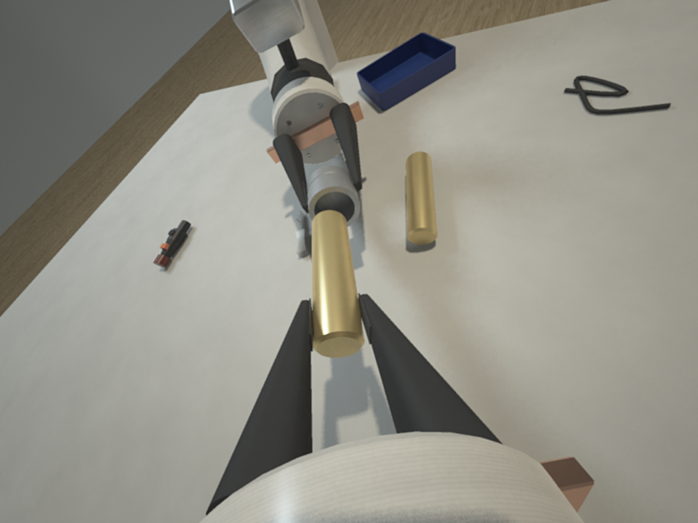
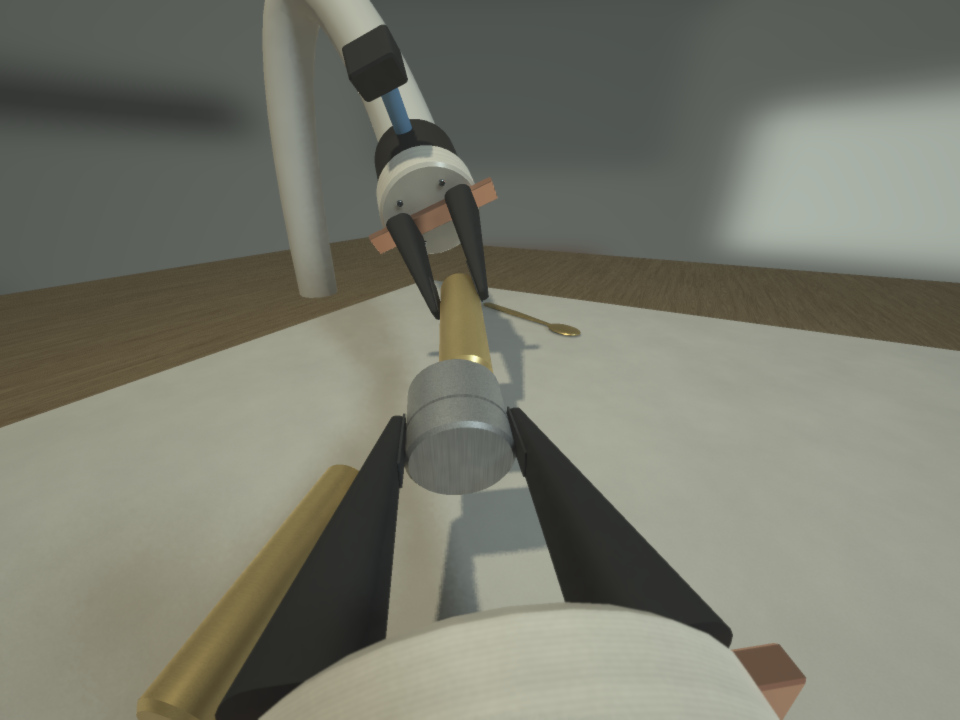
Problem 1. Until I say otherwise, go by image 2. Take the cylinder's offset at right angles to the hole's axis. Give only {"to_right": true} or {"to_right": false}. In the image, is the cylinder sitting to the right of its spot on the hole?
{"to_right": true}
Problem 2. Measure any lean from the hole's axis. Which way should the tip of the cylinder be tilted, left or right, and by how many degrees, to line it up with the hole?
Right, 3 degrees
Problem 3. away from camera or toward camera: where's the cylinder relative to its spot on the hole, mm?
away from camera, 1 mm
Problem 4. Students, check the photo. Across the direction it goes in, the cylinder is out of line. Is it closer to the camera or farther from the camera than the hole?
Farther
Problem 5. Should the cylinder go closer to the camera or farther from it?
Closer
